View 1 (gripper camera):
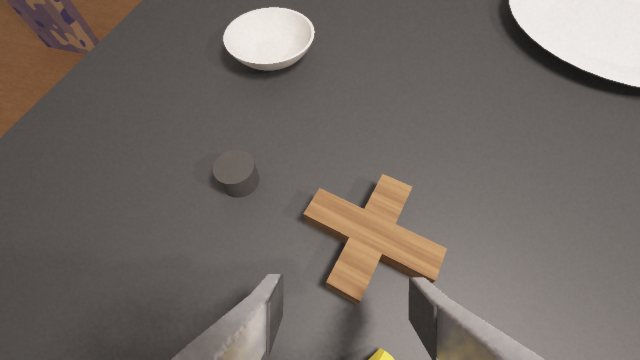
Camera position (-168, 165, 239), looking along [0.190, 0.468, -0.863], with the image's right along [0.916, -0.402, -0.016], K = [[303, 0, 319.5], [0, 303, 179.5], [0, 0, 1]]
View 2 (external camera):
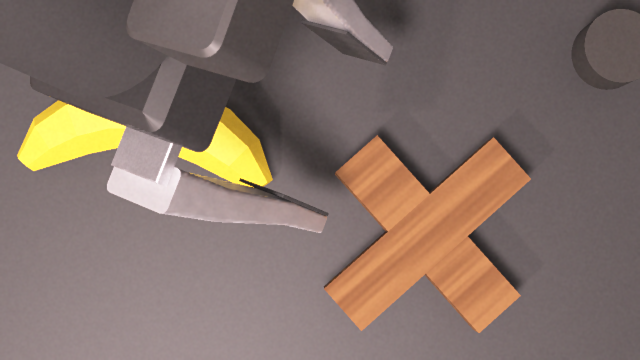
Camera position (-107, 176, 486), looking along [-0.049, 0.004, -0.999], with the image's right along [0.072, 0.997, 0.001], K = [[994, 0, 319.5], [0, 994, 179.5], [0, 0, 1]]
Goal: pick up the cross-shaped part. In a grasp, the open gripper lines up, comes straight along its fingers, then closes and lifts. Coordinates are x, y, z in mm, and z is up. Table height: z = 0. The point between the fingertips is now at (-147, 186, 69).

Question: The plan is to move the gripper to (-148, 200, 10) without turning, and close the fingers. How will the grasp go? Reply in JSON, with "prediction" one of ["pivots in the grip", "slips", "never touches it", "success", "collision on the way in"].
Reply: {"prediction": "slips"}

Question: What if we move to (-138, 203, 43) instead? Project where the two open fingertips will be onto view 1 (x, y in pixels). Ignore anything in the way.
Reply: (292, 270) and (396, 273)

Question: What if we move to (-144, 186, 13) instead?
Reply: (298, 306) and (394, 309)

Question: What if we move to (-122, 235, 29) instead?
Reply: (299, 225) and (390, 227)

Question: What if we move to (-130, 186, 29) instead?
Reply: (315, 294) and (417, 297)

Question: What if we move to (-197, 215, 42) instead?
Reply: (198, 291) and (304, 294)

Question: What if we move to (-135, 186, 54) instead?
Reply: (305, 290) and (420, 293)

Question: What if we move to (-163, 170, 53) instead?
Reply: (271, 341) and (393, 345)
